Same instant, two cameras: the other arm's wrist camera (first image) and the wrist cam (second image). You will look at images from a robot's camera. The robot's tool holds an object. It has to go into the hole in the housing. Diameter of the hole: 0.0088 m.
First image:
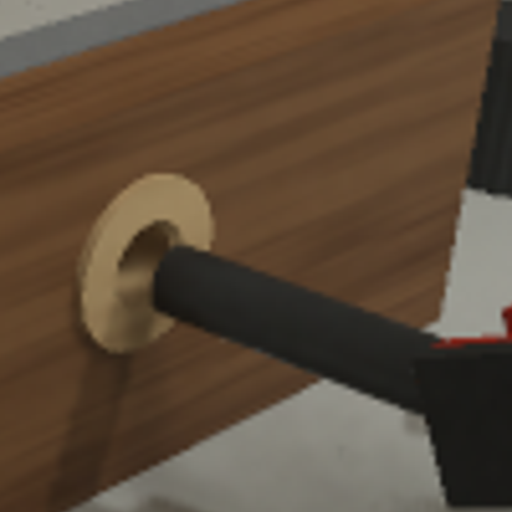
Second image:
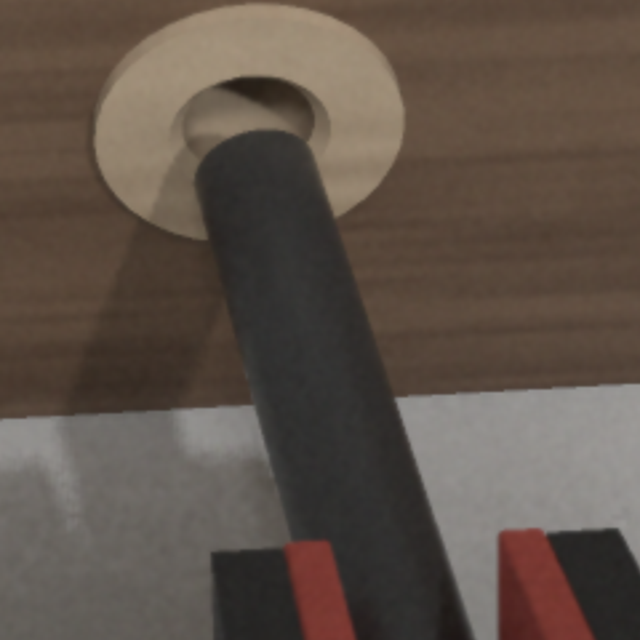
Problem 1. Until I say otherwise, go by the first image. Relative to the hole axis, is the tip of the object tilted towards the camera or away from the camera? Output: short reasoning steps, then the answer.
Tip at (172, 278)
20 mm back along its center line: (331, 339)
If it were straight, that would be at (317, 347)
The difference has a component of 10.1 px away from the camera
At about 5.0 px/mm, that's 10.1 / 5.0 = 2.0 mm
Its tail end leans asin(2.0 / 20) = 6° that way, so its tip points towards the camera
=> towards

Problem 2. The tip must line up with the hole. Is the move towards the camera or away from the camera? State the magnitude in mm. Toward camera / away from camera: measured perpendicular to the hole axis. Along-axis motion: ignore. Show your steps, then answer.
The first image: tip at (172, 278), hole at (149, 266)
The second image: tip at (254, 174), hole at (249, 135)
Let g be the gap along the axis, d the offset away from the first image's camera, and s the offset downward in the first image
s ≈ 0.1 mm
In the first image it looks 2.9 mm out along the axis: 0.81 g + 0.59 d = 2.9
In the second image it looks 0.0 mm across the axis (right is positive): 0.77 d - 0.64 s = 0.0
Solving: g = 3.5 mm, d = 0.1 mm
=> 0.1 mm towards

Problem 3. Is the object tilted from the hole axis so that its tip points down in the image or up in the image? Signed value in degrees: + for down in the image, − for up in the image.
4

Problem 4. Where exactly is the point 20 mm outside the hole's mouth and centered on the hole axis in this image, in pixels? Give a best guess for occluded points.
(290, 332)

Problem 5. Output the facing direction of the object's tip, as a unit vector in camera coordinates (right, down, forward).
[-0.73, -0.37, 0.58]

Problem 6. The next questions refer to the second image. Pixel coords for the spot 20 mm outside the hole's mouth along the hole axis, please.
(280, 367)

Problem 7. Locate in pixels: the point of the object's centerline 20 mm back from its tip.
(326, 410)

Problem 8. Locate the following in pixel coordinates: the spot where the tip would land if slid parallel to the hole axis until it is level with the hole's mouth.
(250, 137)

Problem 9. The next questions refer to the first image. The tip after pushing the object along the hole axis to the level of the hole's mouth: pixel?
(149, 267)
